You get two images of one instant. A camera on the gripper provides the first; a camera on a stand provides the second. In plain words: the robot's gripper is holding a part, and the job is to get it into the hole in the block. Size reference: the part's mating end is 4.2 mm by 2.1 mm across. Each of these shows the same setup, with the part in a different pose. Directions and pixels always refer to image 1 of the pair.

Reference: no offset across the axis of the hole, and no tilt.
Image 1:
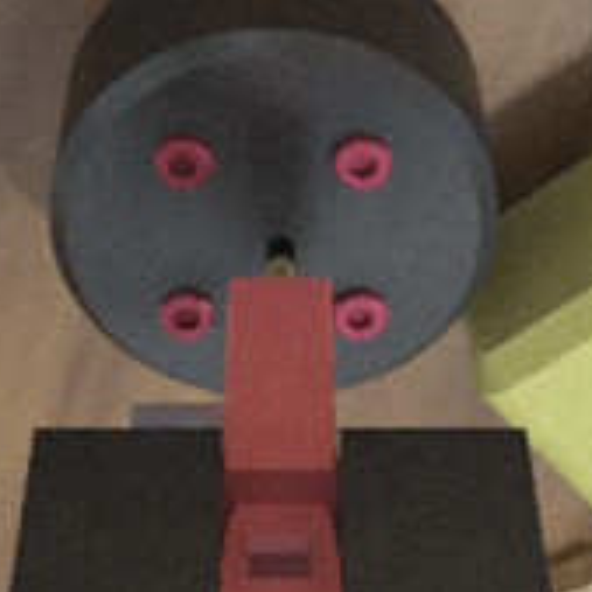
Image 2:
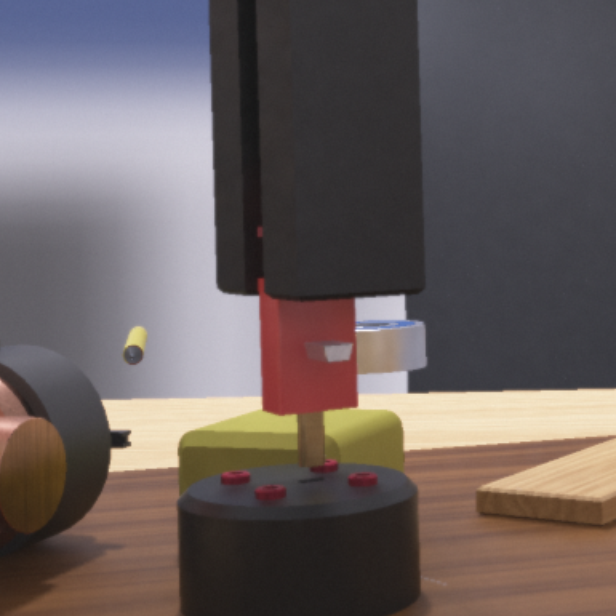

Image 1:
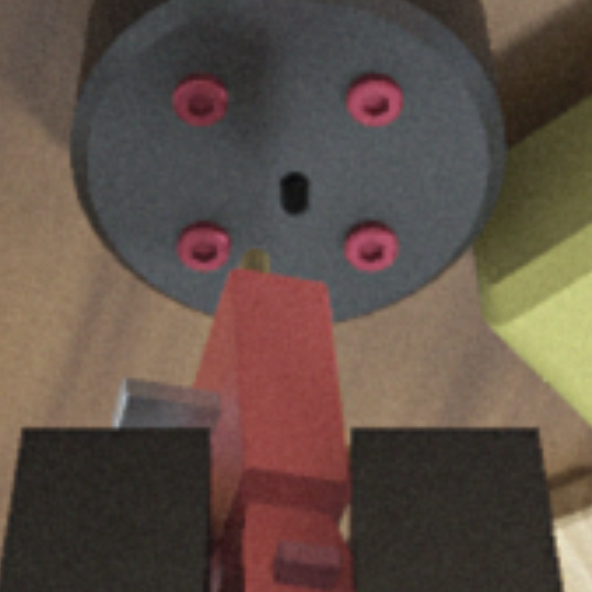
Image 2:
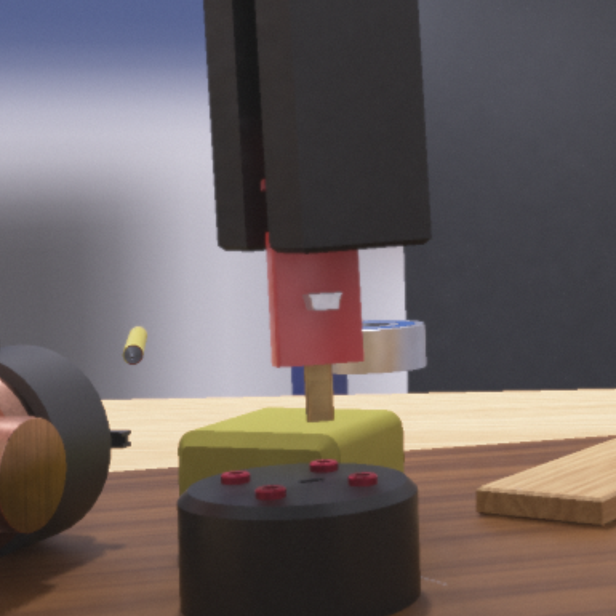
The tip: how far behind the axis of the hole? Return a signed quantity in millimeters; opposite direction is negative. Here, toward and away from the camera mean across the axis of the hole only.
+0.1
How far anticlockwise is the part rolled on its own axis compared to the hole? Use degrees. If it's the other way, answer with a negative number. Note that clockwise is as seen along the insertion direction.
-15
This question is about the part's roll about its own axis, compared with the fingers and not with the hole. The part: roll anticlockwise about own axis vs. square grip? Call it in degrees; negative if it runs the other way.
-15
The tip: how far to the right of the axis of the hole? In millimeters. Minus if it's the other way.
-3.4
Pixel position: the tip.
[251, 268]
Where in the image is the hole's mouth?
[294, 195]
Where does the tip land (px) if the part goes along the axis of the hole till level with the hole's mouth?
[252, 195]
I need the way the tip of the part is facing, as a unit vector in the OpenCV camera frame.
[-0.06, -0.48, 0.87]

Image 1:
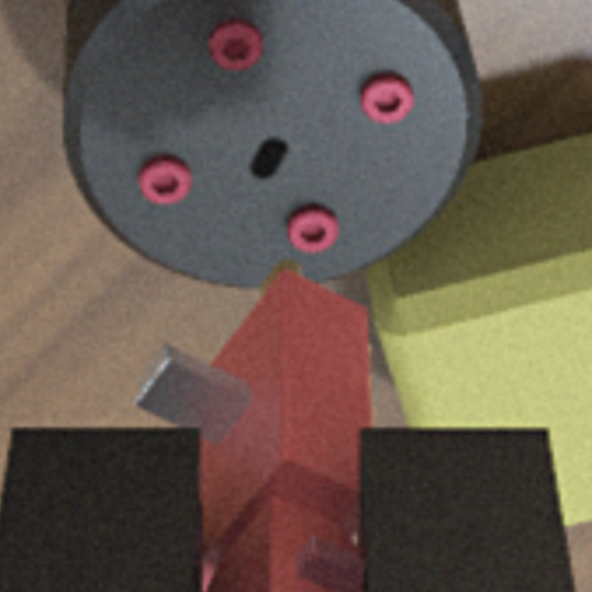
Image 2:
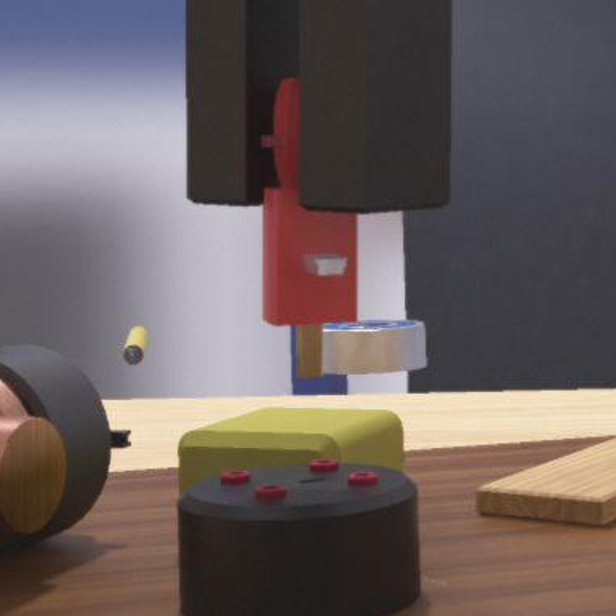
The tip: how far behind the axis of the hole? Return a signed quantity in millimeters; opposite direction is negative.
0.0
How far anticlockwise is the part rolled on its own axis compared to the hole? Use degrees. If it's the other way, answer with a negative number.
-7
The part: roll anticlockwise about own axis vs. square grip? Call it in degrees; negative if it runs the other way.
-32
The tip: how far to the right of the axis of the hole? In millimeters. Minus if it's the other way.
0.0
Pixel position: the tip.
[280, 277]
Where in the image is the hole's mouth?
[268, 159]
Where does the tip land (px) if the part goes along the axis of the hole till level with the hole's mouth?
[268, 159]
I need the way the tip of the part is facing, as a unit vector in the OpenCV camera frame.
[0.00, -0.45, 0.89]
